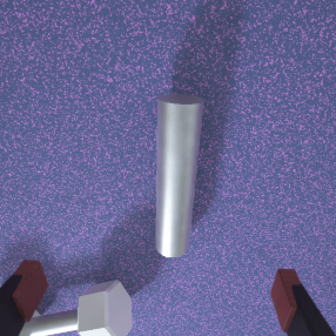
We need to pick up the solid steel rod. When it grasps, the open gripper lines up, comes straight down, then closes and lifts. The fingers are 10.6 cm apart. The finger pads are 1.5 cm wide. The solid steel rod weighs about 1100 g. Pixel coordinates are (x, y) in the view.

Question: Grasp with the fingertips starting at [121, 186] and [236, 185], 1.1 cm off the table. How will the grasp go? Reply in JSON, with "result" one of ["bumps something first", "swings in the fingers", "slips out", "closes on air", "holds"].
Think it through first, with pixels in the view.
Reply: Way in: clear.
The fingers overlap it by 2.4 cm from their tips.
Width at the pads: 3.5 cm
Once gripped, the pads press on it head-on.
Weight: about 1100 g
Center of mass: [175, 184], 0.5 cm horizontally from the middle of where it's gripped
The pads can hold that.
Answer: {"result": "holds"}
